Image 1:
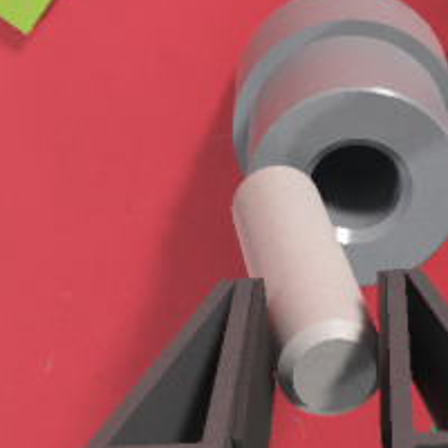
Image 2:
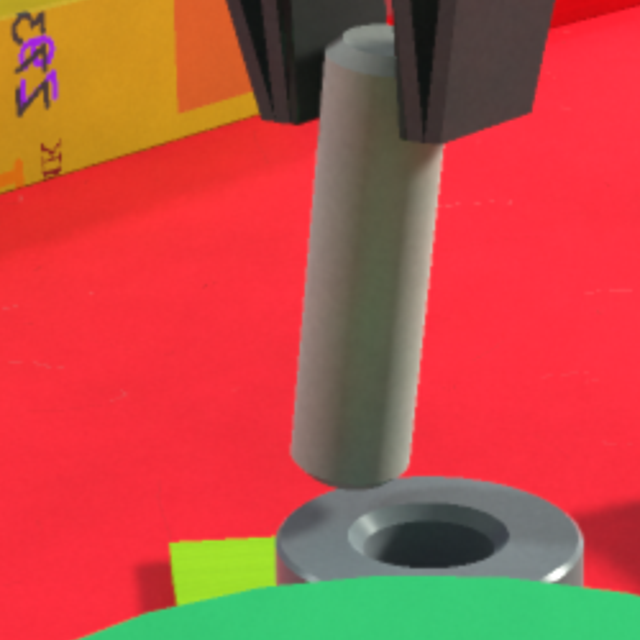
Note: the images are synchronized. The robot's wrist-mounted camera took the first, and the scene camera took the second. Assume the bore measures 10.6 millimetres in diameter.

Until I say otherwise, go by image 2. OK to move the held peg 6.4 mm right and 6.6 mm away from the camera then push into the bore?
No. That move goes the wrong way. Swing the held peg's back end 5.8 deg left and 5.3 deg away from the camera, pivoting on its leading end. Shift the held peg 6.4 mm right and 6.6 mm towards the camera. Then guide it straight in.

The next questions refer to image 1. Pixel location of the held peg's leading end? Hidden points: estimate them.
(274, 202)

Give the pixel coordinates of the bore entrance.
(355, 191)

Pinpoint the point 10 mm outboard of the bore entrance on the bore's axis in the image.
(361, 229)

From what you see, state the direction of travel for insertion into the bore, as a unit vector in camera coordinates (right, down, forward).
[0.00, -0.47, 0.88]

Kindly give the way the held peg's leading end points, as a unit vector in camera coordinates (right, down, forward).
[-0.14, -0.46, 0.88]

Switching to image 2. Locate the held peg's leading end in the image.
(348, 468)

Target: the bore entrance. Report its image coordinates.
(428, 534)

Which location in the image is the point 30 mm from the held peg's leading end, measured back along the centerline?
(381, 131)

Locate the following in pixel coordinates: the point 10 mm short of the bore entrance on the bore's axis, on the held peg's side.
(427, 419)

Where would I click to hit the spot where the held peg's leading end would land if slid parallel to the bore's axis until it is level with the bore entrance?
(349, 502)

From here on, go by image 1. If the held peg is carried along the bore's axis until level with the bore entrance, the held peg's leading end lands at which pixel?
(274, 191)
